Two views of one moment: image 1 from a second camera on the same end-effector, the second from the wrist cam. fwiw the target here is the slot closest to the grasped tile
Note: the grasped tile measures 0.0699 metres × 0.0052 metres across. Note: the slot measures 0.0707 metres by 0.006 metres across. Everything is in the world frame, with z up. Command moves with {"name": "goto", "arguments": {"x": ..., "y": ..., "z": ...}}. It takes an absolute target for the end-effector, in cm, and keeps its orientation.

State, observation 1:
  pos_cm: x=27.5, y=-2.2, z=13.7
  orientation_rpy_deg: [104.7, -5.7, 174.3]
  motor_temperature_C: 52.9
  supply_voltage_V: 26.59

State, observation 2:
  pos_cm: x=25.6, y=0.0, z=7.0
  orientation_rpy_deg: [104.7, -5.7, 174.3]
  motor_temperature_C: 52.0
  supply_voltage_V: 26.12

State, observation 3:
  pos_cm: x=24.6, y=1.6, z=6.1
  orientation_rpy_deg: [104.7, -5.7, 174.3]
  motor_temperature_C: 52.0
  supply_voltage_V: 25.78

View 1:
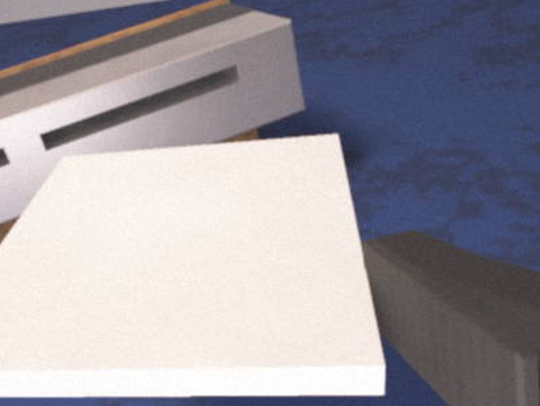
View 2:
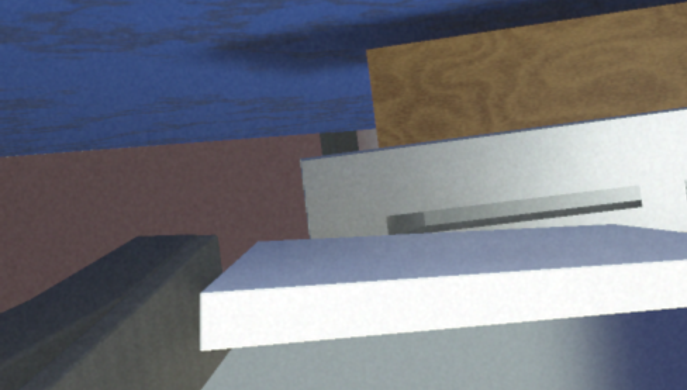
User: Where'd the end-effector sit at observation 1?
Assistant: x=27.5, y=-2.2, z=13.7
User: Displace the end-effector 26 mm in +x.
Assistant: {"name": "goto", "arguments": {"x": 27.2, "y": 1.6, "z": 6.1}}
